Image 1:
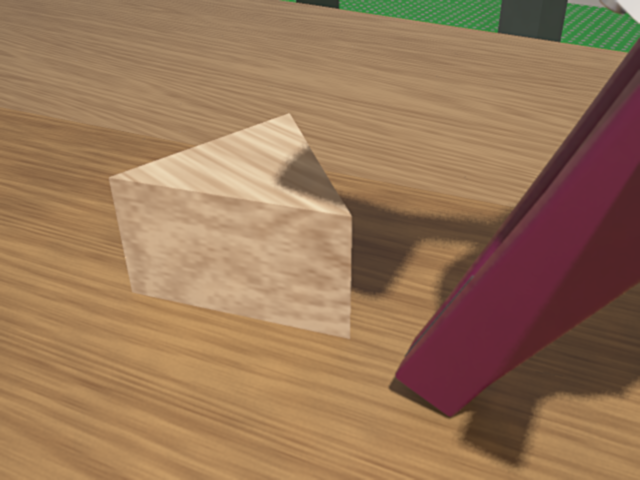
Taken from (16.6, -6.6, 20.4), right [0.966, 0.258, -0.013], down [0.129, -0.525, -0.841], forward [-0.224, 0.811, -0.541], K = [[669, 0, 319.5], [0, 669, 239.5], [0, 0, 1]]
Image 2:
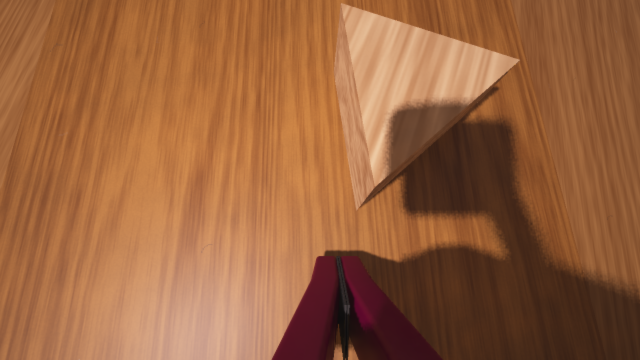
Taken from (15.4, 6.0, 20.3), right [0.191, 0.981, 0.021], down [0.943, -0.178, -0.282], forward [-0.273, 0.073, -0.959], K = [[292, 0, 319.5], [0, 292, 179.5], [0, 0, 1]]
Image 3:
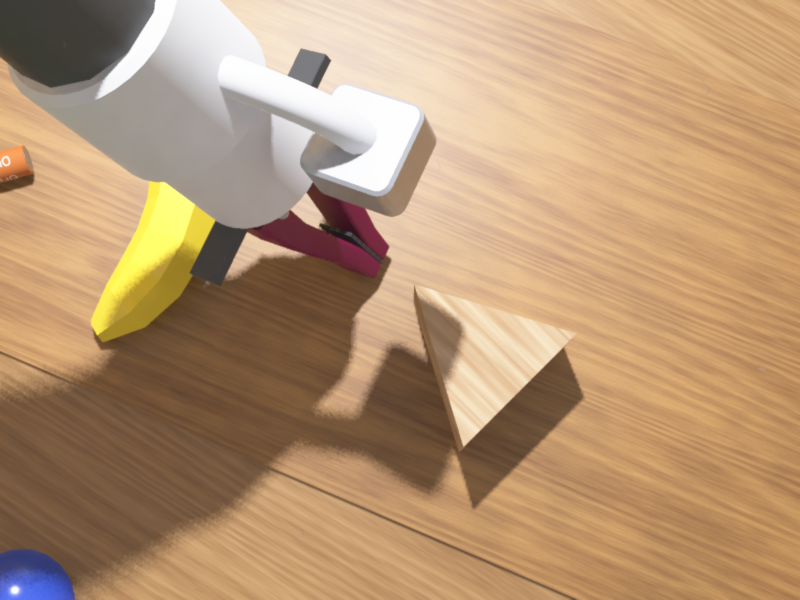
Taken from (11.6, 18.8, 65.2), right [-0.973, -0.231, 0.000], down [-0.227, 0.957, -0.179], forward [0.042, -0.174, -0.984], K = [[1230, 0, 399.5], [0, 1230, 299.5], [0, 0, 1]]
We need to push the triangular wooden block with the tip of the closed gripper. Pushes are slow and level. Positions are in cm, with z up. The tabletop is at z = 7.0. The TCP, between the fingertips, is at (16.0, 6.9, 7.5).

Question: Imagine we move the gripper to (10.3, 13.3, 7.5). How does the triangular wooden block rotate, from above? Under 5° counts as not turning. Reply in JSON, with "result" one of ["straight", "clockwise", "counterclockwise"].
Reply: {"result": "counterclockwise"}
